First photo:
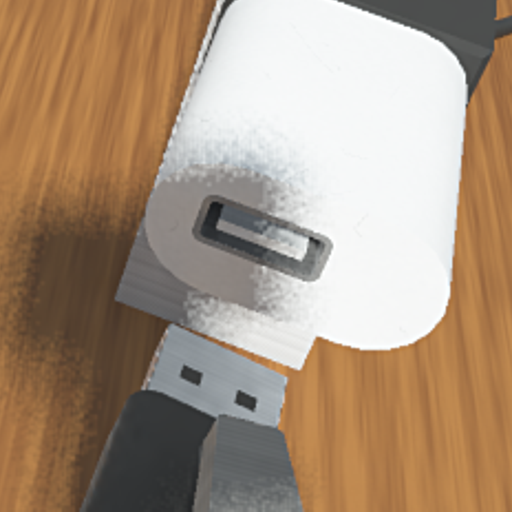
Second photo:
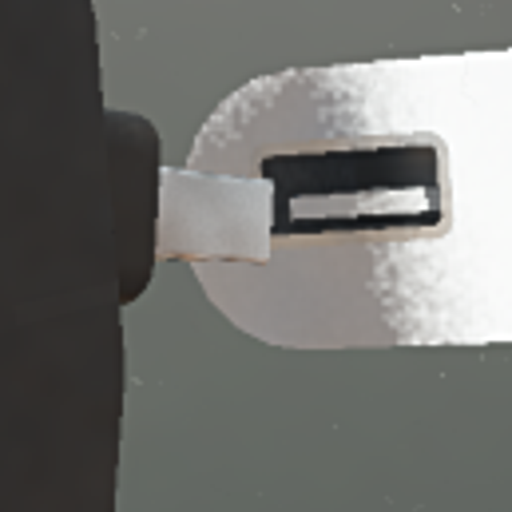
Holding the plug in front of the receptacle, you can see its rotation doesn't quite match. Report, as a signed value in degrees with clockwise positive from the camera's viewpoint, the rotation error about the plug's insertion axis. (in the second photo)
+4 degrees

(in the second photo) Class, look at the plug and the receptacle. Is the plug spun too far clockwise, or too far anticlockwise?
clockwise

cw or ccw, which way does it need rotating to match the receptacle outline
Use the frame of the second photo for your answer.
ccw

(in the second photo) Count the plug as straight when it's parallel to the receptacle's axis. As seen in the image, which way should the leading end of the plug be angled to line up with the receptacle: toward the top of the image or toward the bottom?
top

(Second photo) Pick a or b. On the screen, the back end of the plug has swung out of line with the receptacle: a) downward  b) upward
b

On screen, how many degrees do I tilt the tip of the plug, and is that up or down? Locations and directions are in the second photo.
7°, up

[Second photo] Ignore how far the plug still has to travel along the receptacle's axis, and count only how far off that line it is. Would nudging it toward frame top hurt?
No

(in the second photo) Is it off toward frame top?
No
